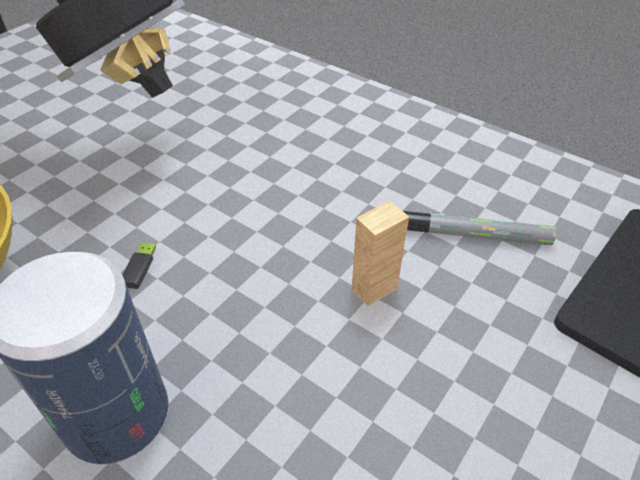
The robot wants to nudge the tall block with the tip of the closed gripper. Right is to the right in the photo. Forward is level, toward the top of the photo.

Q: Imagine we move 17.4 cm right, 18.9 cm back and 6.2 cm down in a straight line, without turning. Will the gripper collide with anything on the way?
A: Yes.
